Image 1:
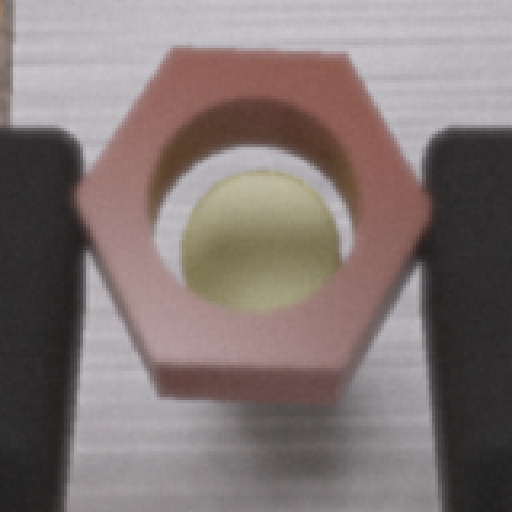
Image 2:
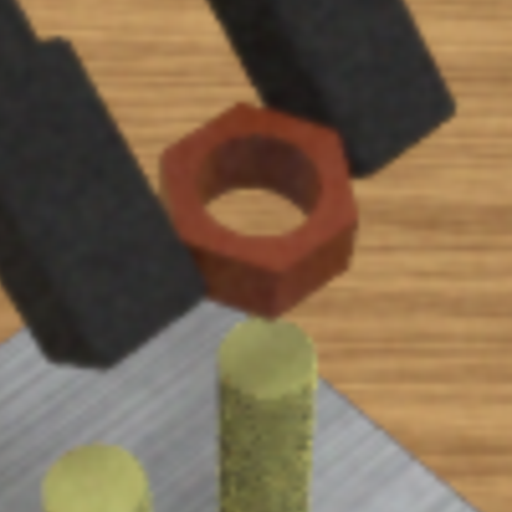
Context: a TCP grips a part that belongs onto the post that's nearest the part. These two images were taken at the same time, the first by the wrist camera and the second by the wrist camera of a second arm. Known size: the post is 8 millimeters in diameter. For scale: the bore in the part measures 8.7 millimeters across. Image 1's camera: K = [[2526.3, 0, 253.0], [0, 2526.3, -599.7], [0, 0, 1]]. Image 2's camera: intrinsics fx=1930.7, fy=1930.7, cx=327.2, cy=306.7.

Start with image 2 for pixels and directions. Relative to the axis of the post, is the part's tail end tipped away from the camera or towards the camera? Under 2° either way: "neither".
Towards

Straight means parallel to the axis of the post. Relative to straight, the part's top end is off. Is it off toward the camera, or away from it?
toward

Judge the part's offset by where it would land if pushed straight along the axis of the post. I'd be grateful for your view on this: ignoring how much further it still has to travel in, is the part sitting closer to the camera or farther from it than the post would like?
farther

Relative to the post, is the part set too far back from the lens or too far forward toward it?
Too far back from the lens, 1 mm.
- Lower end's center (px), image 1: (253, 247)
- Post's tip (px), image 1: (260, 251)
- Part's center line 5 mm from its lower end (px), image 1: (253, 214)
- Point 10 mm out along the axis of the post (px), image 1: (255, 215)
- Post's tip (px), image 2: (267, 354)
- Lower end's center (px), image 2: (253, 238)
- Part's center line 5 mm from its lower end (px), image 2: (257, 199)
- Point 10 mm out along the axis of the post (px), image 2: (269, 274)
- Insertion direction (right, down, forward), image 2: [-0.04, 0.61, 0.79]
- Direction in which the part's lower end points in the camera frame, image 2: [-0.10, 0.52, 0.85]
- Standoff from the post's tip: 13 mm
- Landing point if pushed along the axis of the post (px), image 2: (252, 341)
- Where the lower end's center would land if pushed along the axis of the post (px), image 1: (260, 289)

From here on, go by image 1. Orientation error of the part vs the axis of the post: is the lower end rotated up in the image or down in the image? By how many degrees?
Down, 6°

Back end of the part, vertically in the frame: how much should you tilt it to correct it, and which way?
6°, down

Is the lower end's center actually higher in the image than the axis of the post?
No
